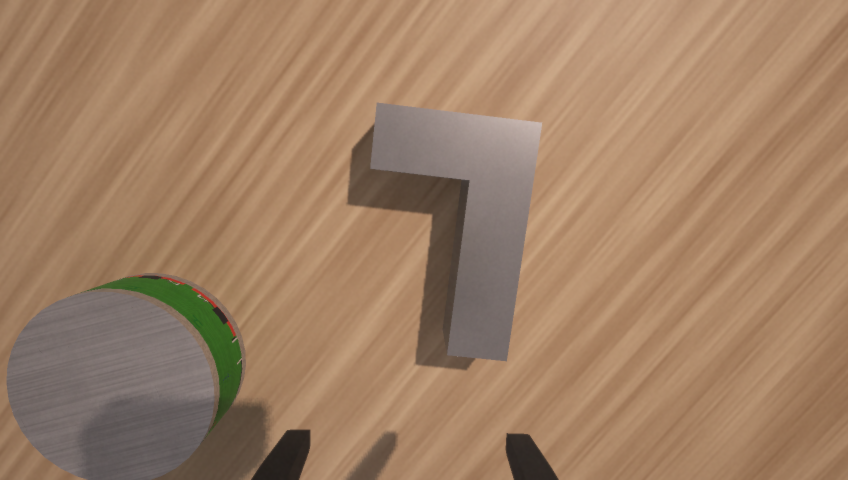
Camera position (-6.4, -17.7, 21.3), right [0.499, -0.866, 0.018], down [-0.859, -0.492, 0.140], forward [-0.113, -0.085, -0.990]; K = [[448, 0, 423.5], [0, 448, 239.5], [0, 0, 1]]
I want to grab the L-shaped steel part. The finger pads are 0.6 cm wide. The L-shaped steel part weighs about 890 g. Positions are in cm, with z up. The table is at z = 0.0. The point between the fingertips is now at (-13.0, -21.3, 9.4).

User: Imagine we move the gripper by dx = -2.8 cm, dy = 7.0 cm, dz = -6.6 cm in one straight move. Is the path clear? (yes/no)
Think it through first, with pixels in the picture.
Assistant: Path of the gripper's tip: (408, 439) to (234, 326)
Height above the table: 9.4 cm to 2.8 cm
After 9.0 cm, a finger hits the can at (167, 338).
Answer: no

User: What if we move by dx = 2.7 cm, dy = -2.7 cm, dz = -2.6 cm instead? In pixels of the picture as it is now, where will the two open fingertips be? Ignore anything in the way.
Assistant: (436, 365) and (599, 369)
